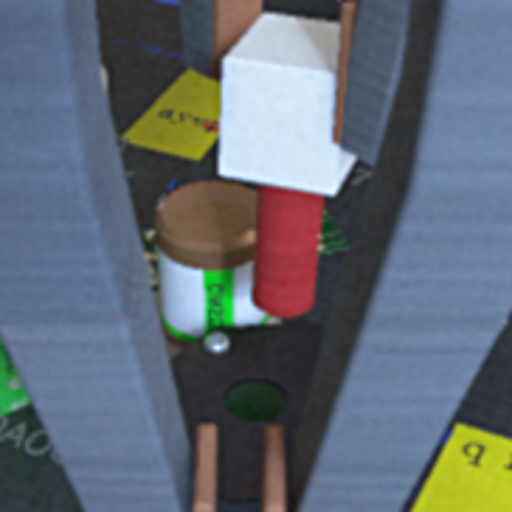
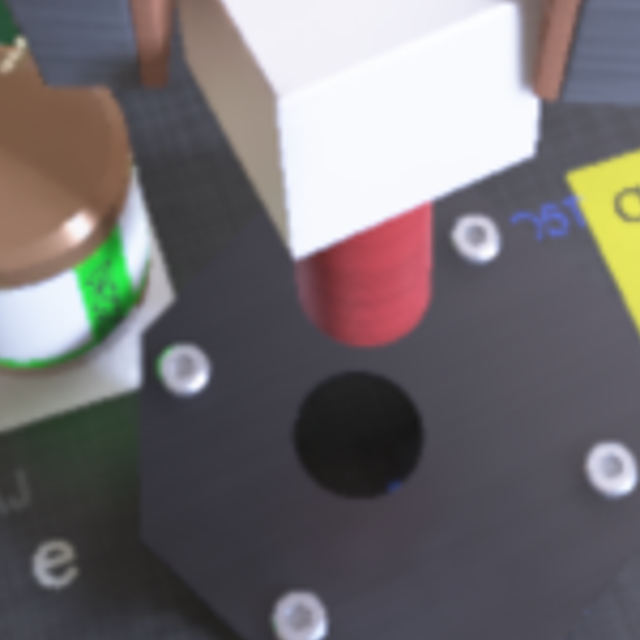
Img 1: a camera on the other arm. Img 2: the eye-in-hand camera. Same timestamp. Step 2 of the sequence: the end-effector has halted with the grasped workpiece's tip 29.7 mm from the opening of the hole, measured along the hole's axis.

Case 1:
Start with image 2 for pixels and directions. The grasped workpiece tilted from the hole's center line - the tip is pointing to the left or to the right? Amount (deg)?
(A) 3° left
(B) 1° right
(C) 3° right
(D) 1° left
C
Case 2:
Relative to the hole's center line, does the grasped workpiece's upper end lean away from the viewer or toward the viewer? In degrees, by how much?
Away, 5°
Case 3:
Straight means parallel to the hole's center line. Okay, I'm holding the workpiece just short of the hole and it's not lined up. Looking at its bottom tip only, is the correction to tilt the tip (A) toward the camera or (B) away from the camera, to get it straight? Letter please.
B
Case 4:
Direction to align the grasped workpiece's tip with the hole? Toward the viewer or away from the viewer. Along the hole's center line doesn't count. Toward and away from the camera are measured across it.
Toward
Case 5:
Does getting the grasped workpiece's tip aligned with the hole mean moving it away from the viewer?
No
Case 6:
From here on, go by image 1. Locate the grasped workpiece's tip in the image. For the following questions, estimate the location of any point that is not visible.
(281, 299)
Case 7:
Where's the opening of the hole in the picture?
(256, 399)
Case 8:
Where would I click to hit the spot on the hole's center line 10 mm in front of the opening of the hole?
(256, 372)
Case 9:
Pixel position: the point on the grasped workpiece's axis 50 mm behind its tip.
(297, 110)
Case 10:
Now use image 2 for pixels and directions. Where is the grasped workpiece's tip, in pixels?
(363, 285)
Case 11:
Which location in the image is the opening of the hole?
(358, 434)
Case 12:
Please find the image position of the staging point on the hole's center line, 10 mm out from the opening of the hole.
(359, 408)
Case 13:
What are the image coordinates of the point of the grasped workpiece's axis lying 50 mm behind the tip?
(351, 41)
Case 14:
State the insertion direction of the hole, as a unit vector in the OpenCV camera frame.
[0.05, 0.55, 0.83]
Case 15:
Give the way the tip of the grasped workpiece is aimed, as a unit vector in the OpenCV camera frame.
[0.09, 0.63, 0.77]
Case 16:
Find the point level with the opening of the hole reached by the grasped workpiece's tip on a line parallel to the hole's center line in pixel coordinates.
(359, 373)
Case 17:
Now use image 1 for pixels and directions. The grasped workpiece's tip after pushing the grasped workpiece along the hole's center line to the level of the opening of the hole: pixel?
(277, 385)
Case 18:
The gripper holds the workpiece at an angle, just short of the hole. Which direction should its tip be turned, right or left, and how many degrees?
Right, 2 degrees
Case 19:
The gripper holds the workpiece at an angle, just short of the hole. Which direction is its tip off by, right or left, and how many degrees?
Left, 2 degrees
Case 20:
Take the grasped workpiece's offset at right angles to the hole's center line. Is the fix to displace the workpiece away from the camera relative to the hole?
No
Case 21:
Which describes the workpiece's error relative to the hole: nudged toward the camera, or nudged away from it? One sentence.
It's nudged away from the camera.
